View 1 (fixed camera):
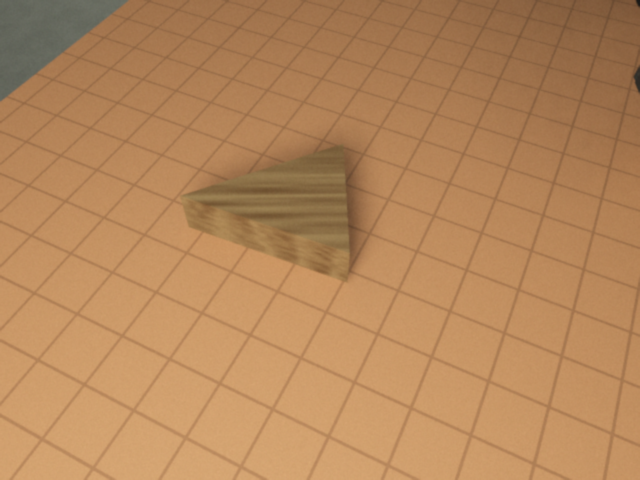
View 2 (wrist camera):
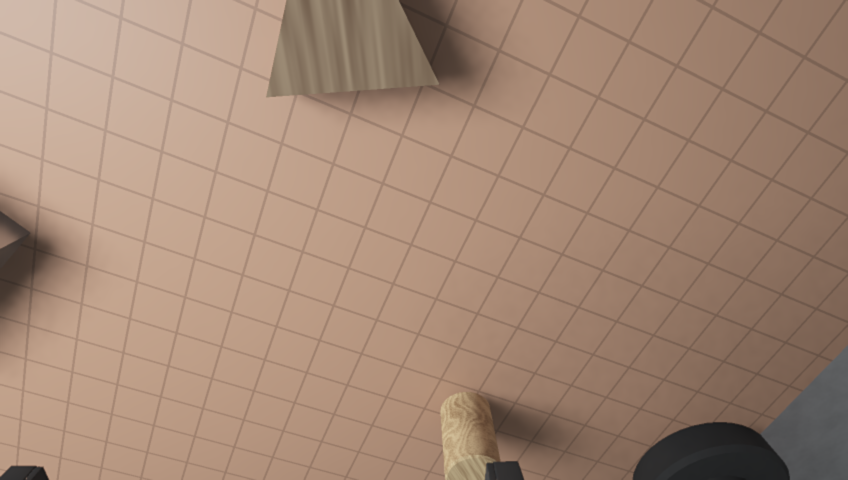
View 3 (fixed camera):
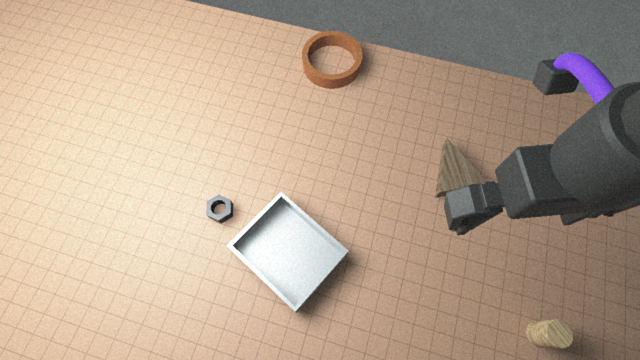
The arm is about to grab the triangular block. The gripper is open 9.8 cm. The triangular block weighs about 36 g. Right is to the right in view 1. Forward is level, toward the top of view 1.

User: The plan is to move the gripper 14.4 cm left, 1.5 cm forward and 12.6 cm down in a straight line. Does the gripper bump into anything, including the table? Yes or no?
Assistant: No
